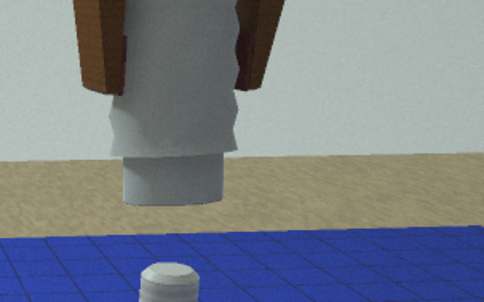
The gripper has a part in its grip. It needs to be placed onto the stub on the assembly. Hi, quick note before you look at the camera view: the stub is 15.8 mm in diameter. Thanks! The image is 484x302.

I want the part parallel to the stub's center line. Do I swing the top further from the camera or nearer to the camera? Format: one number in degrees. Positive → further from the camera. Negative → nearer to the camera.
-6.0
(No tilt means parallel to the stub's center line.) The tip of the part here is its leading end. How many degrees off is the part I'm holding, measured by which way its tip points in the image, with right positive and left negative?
5.0°
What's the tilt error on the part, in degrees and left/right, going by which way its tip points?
5.0° right
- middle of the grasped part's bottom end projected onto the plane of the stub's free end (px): (166, 271)
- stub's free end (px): (171, 268)
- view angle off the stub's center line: 72.9°
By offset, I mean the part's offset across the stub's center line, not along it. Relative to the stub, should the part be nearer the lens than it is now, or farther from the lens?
Farther
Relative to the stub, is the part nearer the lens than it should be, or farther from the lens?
Nearer
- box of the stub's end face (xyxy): [149, 262, 192, 275]
